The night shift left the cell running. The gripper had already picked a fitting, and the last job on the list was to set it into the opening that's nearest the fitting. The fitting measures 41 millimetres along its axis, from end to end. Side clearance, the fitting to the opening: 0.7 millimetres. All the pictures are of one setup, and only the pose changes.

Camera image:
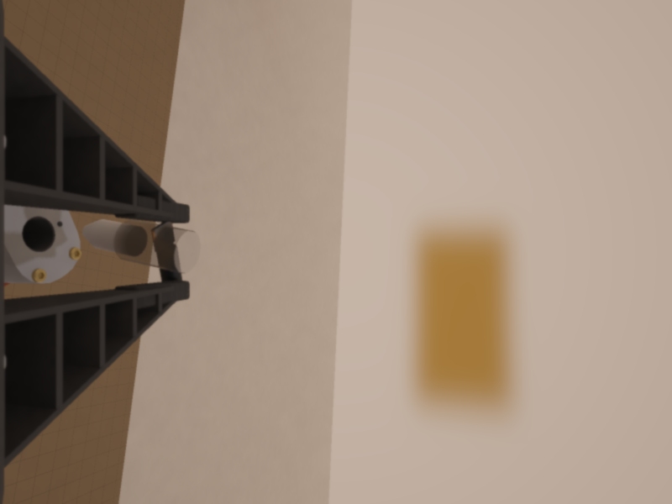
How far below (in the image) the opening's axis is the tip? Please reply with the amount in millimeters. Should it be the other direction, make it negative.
-1
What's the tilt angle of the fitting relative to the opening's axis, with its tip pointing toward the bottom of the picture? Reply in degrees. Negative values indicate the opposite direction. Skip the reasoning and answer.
-10.4
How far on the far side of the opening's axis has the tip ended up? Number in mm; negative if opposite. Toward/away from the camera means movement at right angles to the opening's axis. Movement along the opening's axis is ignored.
2
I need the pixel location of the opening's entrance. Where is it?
[39, 234]

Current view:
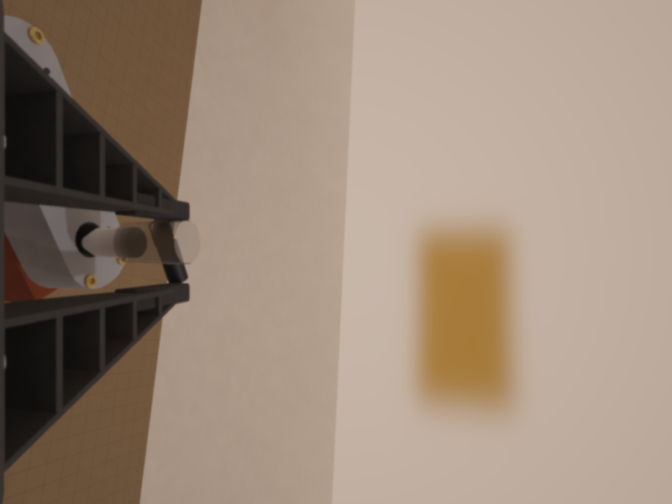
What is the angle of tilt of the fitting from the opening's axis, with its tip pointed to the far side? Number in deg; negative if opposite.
0.0
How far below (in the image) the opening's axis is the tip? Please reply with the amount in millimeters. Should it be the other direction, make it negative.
1
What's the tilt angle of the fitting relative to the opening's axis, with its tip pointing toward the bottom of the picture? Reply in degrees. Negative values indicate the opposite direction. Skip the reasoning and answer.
0.0
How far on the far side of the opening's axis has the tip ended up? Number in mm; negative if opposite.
-2
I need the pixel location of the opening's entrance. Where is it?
[90, 239]
